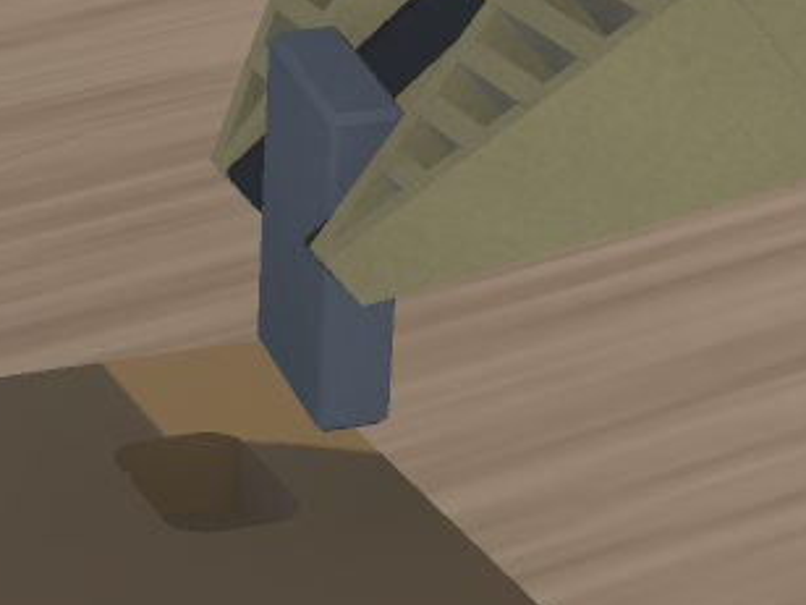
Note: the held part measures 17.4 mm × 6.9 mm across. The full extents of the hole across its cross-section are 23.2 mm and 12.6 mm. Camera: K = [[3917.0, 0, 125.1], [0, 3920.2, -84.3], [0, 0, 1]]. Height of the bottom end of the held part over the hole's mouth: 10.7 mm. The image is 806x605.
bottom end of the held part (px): (321, 381)
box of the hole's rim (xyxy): [101, 427, 314, 537]
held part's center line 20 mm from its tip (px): (330, 184)
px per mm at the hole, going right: 11.0
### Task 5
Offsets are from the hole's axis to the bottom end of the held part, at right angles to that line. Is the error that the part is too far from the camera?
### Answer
No
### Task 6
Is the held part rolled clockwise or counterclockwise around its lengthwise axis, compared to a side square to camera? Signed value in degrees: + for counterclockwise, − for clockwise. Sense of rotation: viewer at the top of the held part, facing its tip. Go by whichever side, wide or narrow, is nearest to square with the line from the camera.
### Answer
21
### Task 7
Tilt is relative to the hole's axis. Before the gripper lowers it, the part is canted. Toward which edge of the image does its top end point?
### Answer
Right
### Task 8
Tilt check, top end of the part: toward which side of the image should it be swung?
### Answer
Left
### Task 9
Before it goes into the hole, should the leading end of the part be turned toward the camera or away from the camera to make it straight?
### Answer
toward
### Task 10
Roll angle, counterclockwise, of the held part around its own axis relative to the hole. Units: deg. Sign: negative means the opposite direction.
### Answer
-1
